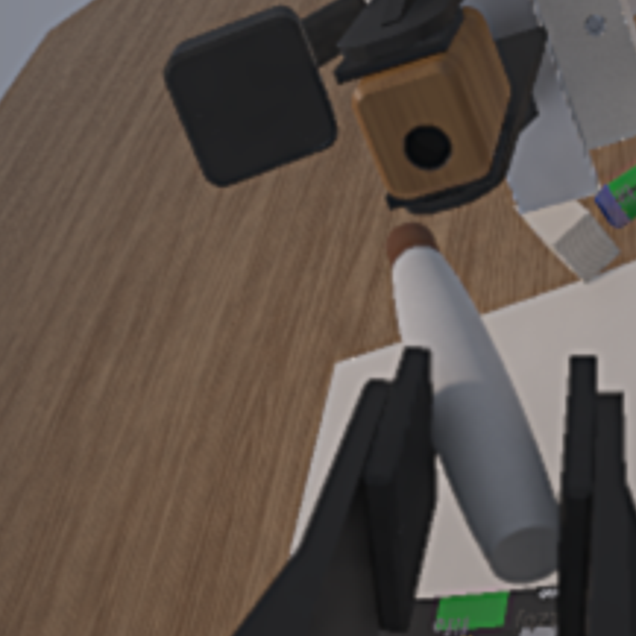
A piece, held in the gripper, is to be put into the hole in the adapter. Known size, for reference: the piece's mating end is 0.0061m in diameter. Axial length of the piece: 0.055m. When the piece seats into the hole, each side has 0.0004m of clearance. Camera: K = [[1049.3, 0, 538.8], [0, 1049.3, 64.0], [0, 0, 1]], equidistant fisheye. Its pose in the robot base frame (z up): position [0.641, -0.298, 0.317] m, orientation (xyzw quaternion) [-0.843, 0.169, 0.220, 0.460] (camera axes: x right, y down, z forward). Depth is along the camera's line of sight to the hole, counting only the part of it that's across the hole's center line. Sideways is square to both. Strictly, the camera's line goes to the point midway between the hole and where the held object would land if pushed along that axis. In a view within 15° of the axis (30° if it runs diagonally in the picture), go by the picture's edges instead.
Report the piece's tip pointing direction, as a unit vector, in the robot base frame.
[-0.29, 0.95, -0.10]

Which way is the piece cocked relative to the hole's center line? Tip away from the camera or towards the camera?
away

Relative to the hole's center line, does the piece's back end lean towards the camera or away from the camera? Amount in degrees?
8 degrees towards

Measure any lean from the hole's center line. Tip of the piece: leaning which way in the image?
Left

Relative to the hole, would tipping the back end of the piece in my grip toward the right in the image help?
No

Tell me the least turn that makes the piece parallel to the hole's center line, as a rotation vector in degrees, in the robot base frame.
[-10, -5, -16]

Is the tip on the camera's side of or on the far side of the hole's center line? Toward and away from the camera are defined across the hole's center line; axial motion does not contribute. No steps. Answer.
far side

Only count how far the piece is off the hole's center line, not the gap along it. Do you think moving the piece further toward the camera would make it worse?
No

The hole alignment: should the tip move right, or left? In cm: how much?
0.26 cm left

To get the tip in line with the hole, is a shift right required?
no

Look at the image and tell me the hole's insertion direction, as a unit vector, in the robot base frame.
[0.00, 0.96, -0.28]
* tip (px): [409, 243]
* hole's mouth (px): [427, 147]
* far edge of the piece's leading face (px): [402, 264]
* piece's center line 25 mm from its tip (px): [450, 352]
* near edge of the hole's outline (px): [435, 127]
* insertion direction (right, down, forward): [0.07, -0.31, 0.95]
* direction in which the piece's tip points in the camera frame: [-0.27, -0.29, 0.92]
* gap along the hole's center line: 2.61 cm
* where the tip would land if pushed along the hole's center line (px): [442, 159]
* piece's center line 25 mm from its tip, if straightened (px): [366, 357]
